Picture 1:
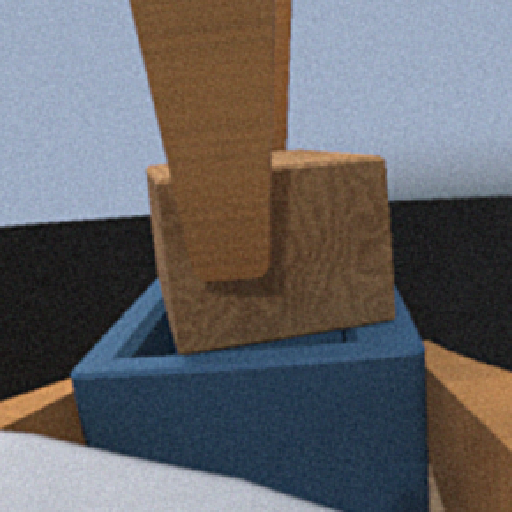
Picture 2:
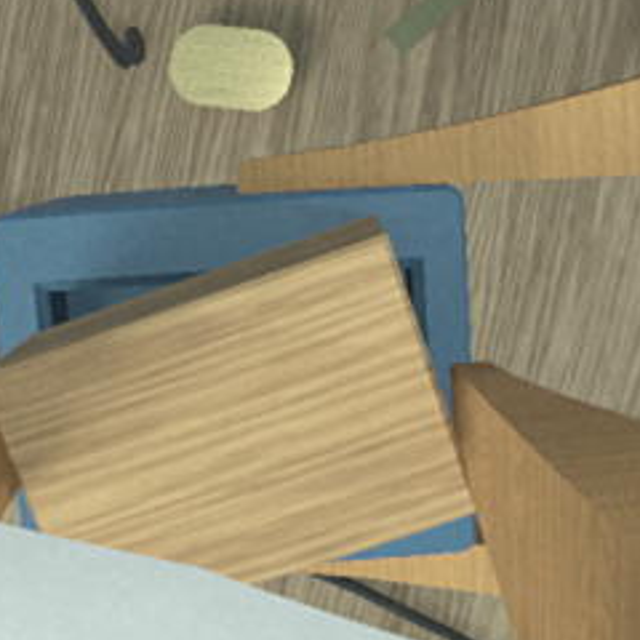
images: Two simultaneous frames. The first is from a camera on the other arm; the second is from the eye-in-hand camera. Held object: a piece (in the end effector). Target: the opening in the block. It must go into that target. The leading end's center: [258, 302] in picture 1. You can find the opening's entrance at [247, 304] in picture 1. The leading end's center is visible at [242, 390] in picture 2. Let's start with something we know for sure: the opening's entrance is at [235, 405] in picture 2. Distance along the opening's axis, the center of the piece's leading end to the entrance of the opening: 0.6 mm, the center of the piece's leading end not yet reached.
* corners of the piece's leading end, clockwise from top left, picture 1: [163, 286], [308, 266], [390, 321], [183, 356]
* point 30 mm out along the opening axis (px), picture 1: [233, 170]
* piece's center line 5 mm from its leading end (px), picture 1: [256, 280]
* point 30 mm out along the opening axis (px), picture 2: [218, 464]
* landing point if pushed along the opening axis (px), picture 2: [243, 389]
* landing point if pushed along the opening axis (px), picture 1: [259, 304]
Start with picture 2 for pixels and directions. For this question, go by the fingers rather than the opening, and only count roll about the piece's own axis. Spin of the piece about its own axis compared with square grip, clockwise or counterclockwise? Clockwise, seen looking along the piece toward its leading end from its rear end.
counterclockwise
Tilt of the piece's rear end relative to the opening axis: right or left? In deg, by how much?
0 degrees
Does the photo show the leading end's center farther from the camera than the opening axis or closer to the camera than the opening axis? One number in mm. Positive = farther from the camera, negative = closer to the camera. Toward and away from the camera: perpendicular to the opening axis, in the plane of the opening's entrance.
-3.0
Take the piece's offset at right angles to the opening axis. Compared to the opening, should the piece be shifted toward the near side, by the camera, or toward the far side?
Toward the far side, 3.0 mm.
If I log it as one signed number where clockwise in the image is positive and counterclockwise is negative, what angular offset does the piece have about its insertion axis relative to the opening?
-16°
